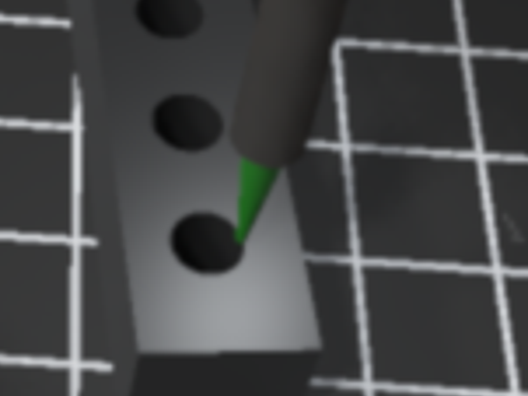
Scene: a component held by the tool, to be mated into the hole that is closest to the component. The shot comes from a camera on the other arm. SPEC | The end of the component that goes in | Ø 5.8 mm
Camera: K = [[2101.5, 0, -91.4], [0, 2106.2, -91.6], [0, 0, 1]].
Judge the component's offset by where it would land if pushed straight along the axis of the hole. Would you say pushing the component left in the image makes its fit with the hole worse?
No

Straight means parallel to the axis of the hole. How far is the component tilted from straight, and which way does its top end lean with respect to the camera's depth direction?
2 degrees, top end away from the camera
